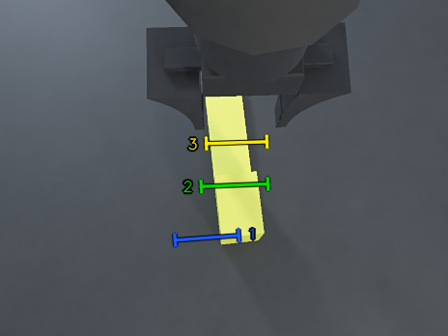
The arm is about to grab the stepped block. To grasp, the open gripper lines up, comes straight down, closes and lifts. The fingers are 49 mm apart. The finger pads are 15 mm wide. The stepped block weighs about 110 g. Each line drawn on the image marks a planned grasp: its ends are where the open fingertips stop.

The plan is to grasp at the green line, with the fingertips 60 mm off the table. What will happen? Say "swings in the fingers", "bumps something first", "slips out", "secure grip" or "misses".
secure grip
